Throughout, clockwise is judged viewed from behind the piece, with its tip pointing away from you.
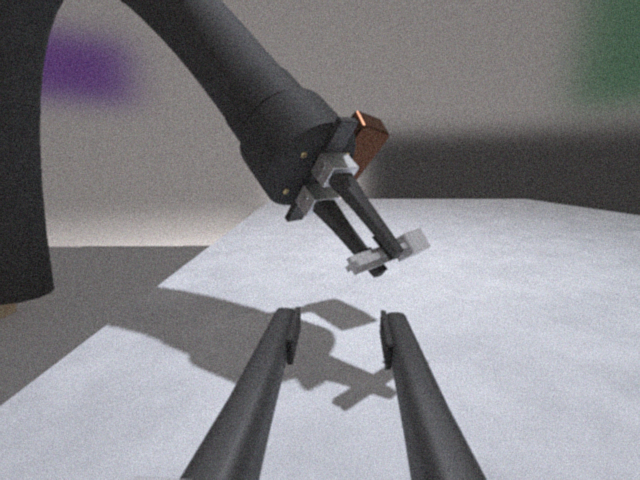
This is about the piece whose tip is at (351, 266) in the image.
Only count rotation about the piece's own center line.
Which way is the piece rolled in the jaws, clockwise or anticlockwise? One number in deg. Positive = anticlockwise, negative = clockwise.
14.6
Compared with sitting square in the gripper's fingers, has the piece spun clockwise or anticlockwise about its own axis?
Anticlockwise
